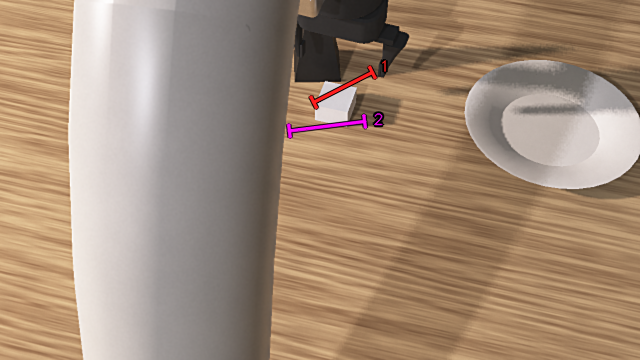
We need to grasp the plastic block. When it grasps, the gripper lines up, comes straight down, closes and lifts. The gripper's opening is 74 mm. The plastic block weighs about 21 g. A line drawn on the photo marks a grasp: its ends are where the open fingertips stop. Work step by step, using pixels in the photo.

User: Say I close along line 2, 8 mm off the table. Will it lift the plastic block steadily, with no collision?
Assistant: Open fingertips: (289, 130) and (364, 121)
Way in: clear.
The fingers overlap it by 12 mm from their tips.
They only catch its edge, so the first finger pushes it aside.
Answer: No.
